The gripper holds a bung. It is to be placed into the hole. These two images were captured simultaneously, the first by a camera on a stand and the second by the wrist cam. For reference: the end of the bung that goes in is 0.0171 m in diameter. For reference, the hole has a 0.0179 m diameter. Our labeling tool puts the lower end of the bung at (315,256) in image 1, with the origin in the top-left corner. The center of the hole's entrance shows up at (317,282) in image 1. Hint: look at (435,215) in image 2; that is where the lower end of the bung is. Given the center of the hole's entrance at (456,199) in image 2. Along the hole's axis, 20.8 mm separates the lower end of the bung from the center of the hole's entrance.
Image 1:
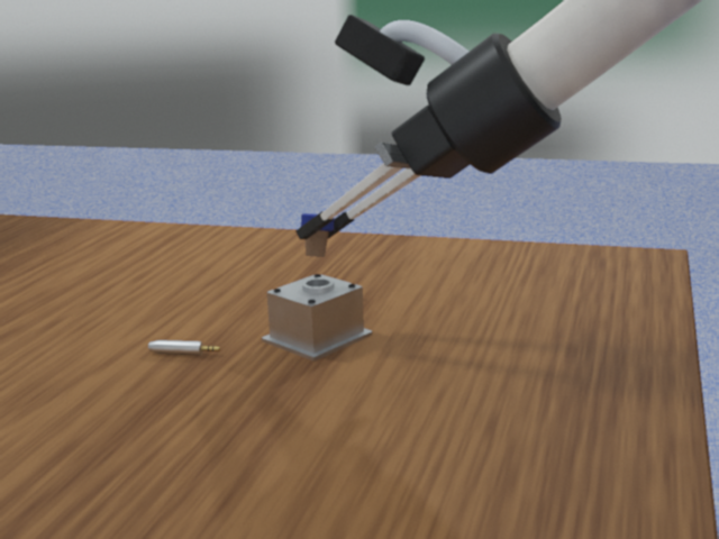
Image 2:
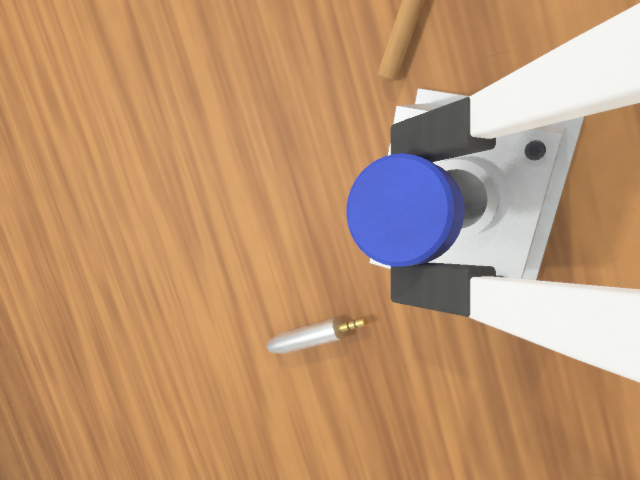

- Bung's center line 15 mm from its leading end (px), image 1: (316,235)
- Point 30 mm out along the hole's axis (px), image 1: (315,243)
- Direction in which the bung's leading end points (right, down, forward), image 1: [-0.07, 0.99, 0.09]
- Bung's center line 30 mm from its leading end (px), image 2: (396,210)
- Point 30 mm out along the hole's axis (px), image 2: (429,222)
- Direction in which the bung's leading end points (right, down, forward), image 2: [0.48, 0.00, 0.88]
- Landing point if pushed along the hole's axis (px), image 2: (453,200)
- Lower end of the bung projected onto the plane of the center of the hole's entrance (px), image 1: (316,282)

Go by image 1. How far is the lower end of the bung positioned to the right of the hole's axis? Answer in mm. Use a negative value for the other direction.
-0.9

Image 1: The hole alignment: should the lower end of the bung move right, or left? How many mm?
Right, 0.9 mm

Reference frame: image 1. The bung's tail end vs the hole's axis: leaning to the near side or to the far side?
Far side

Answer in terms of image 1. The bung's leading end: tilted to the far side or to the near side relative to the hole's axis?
Near side

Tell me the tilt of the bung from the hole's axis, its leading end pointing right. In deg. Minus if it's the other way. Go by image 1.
-6.5
